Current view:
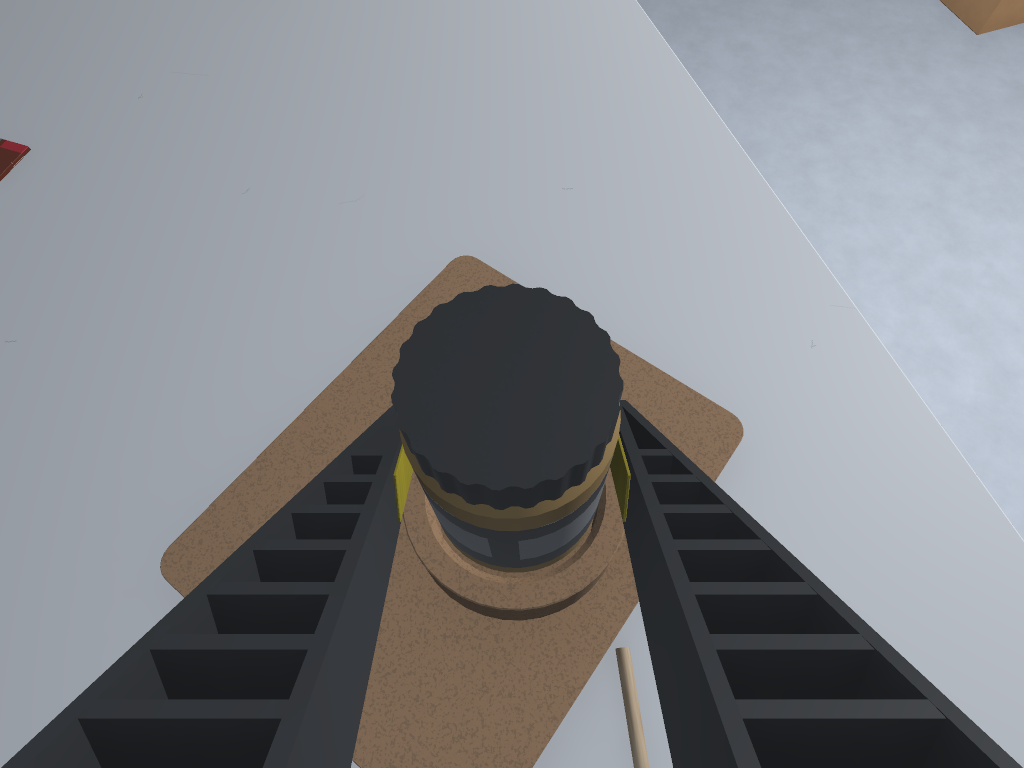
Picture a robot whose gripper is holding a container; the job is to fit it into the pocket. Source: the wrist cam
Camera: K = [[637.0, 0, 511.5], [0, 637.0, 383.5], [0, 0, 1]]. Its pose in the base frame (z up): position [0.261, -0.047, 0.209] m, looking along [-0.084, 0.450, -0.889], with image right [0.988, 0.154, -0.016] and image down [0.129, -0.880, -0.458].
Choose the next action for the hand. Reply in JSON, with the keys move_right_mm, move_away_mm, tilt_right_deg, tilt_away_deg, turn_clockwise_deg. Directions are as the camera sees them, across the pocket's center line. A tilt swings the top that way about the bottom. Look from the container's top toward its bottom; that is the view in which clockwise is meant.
{"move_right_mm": -0.2, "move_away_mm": 3.0, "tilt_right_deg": 1, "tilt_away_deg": 0, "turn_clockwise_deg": 0}
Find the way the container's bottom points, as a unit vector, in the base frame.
[0.02, 0.00, -1.00]
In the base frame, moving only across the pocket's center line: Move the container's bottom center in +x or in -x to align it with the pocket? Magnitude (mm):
-x, 0.7 mm
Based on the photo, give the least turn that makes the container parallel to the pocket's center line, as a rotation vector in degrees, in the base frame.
[0, 1, 0]
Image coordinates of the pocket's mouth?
(515, 490)
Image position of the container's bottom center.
(516, 491)
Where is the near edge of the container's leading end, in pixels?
(518, 566)
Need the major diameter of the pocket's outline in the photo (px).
167 px
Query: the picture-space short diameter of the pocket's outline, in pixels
161 px
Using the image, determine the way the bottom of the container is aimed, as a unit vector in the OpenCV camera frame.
[0.03, 0.46, 0.89]
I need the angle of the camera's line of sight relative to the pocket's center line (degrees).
17.7 deg
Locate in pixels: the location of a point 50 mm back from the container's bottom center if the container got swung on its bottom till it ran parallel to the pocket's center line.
(513, 419)
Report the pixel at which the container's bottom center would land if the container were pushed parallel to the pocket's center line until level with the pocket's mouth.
(516, 500)
